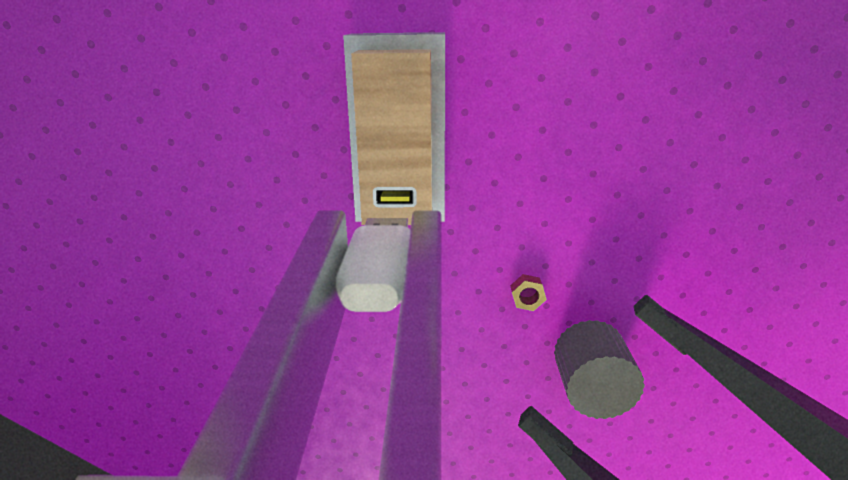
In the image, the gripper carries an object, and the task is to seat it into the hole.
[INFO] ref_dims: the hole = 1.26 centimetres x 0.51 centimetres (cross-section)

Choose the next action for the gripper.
It's lined up and straight, so push it straight in.
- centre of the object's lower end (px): [387, 224]
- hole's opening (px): [394, 197]
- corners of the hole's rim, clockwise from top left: [375, 190], [413, 189], [413, 204], [376, 204]
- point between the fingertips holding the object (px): [380, 252]
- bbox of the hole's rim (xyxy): [375, 189, 413, 204]
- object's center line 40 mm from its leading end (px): [371, 288]
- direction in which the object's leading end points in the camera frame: [0.03, -0.39, 0.92]
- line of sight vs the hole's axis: 19 deg
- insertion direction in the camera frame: [0.03, -0.39, 0.92]
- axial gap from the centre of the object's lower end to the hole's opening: 25 mm
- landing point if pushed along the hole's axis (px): [394, 197]
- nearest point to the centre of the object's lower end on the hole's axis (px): [387, 224]
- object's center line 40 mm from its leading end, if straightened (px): [371, 288]
